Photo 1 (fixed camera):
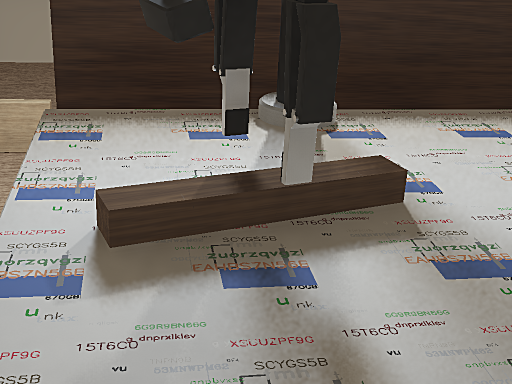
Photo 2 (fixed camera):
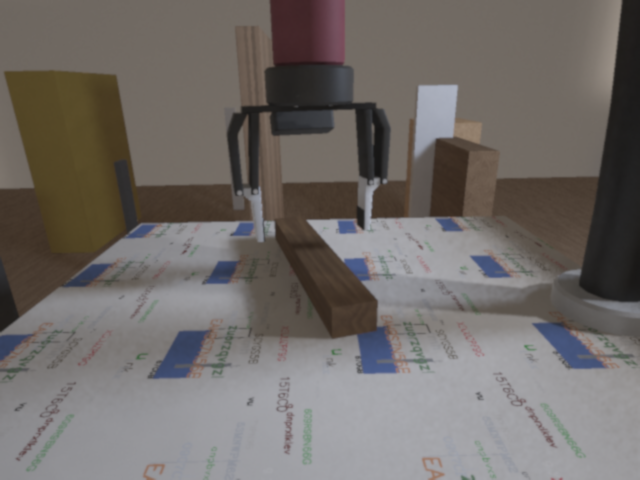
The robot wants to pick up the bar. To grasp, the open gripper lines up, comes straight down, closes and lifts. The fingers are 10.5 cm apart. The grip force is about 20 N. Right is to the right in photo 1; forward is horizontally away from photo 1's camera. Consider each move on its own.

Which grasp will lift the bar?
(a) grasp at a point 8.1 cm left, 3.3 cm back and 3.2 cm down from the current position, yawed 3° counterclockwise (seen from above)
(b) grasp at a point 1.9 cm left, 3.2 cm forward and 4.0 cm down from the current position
(a)
